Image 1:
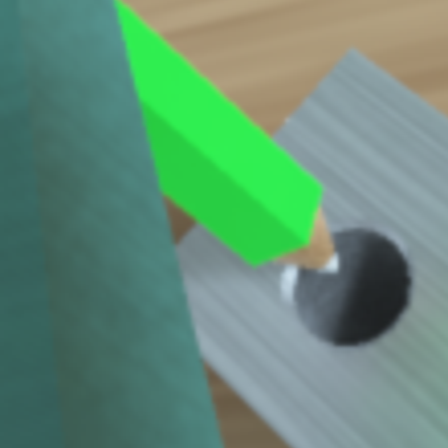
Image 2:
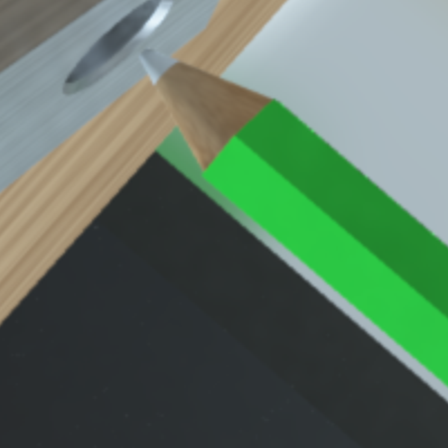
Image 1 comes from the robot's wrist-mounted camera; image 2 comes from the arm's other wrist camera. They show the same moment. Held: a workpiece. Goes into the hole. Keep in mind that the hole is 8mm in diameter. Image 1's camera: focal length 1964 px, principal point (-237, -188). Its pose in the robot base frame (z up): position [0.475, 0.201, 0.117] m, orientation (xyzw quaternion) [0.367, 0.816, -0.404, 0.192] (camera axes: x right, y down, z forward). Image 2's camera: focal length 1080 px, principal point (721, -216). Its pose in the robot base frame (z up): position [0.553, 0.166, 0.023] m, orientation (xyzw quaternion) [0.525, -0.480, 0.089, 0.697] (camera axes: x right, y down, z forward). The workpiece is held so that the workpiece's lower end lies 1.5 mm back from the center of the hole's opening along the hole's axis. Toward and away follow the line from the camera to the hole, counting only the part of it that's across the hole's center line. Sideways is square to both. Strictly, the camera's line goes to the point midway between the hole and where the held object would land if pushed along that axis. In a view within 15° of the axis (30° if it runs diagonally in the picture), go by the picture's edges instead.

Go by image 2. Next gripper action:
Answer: It's lined up and straight, so guide it straight in.
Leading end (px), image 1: (333, 266)
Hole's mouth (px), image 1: (347, 283)
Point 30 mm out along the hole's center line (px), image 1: (116, 83)
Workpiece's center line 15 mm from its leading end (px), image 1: (225, 172)
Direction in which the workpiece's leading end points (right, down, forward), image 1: [0.61, 0.52, 0.60]
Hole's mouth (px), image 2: (120, 42)
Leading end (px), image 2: (143, 52)
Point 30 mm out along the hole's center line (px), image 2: (443, 319)
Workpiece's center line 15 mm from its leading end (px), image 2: (303, 189)
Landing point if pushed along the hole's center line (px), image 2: (127, 38)
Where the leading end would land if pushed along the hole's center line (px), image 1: (343, 275)
